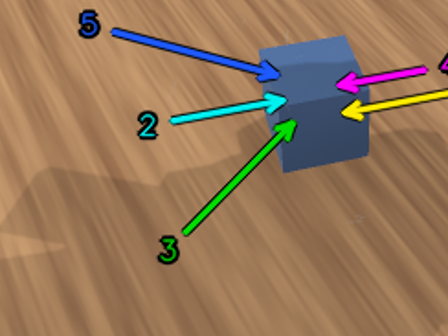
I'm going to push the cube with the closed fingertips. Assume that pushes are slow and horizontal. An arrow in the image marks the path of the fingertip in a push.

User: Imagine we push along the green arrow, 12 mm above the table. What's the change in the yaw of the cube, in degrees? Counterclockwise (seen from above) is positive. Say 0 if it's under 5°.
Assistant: 0
